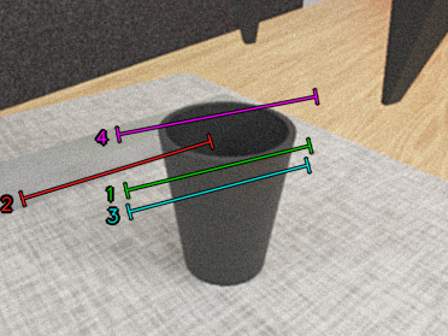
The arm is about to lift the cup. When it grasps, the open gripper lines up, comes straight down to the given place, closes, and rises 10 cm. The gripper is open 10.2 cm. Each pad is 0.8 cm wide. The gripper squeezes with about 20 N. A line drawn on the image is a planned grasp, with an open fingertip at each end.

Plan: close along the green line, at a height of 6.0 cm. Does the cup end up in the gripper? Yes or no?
Yes
